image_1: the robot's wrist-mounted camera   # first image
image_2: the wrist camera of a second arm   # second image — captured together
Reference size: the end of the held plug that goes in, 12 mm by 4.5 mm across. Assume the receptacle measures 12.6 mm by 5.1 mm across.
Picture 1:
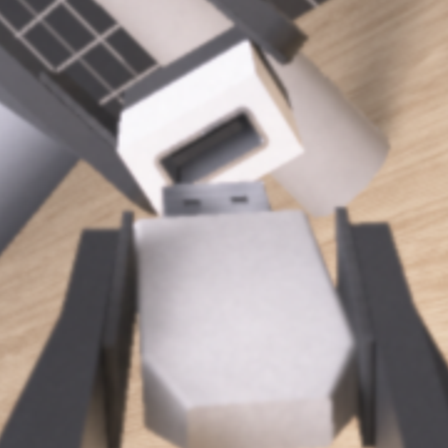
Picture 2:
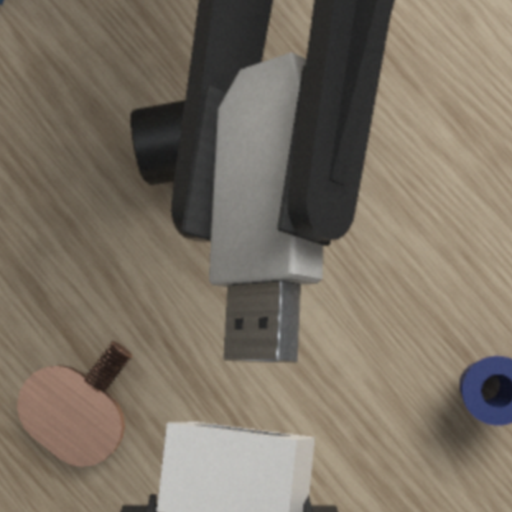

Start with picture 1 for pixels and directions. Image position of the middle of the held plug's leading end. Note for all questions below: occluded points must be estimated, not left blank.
x=212, y=200

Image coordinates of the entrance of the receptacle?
x=211, y=151

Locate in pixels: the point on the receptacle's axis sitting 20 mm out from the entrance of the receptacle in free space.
x=217, y=222

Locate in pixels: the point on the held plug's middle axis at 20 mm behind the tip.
x=228, y=277

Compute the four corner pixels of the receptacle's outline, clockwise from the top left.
x=157, y=160, x=244, y=110, x=265, y=142, x=178, y=192

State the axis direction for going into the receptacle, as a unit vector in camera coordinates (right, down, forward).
[-0.02, -0.21, 0.98]

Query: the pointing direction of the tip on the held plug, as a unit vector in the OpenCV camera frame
[-0.07, -0.18, 0.98]

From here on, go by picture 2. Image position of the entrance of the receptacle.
x=242, y=430

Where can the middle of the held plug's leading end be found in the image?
x=259, y=361

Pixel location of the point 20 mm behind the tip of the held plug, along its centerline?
x=265, y=232

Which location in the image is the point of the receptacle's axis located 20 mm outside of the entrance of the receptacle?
x=257, y=299

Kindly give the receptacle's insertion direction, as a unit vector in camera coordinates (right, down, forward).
[-0.11, 0.99, -0.08]

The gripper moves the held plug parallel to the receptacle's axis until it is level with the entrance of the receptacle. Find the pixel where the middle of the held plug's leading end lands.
x=252, y=431

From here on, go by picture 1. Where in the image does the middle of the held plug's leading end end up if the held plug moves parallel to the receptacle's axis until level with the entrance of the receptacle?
x=209, y=164

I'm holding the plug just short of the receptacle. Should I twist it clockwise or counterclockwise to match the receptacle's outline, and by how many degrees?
Counterclockwise, 29 degrees.

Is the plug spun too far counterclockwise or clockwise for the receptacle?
Clockwise

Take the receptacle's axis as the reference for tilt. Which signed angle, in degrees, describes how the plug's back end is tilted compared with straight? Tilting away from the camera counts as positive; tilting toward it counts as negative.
-2°

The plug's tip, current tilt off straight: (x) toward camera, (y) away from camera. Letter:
y

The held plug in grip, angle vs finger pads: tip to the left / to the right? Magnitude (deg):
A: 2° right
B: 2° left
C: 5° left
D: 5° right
C

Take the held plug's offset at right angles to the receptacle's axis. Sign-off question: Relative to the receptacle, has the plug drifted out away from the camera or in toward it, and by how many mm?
Out away from the camera, 1.7 mm

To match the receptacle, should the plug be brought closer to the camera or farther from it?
Closer

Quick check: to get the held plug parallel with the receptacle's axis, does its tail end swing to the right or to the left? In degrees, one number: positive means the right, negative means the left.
-3

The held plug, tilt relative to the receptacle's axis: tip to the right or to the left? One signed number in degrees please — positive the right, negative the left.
-3

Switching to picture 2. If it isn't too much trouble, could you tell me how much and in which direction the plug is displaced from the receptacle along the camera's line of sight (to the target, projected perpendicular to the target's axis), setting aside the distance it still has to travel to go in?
1.0 mm away from the camera

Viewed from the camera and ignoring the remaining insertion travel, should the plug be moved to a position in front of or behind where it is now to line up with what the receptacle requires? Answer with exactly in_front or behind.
in_front
